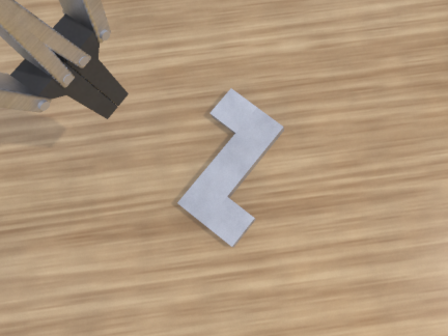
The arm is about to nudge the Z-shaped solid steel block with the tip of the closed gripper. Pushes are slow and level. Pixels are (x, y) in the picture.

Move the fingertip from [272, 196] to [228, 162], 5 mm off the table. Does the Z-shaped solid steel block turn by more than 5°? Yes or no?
No
